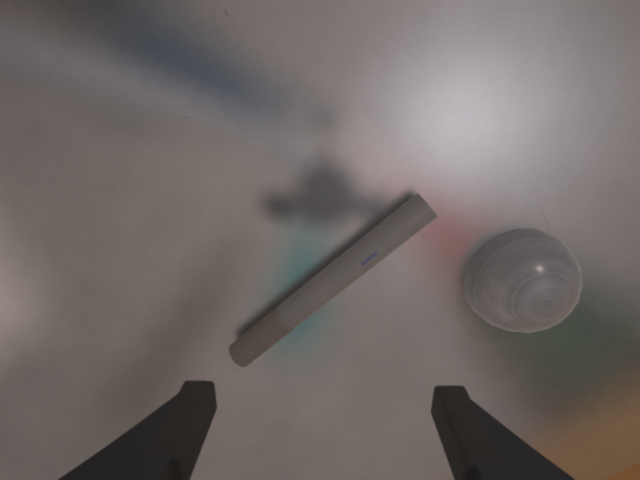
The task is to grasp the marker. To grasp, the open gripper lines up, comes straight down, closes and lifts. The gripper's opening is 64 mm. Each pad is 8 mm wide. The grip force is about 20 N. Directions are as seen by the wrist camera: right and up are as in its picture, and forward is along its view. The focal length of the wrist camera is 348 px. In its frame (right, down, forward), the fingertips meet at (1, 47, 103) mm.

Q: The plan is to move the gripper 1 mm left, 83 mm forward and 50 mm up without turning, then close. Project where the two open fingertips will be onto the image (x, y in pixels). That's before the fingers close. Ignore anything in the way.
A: (261, 233) and (380, 234)

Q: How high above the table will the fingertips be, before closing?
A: 7 mm

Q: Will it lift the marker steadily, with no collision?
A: No.
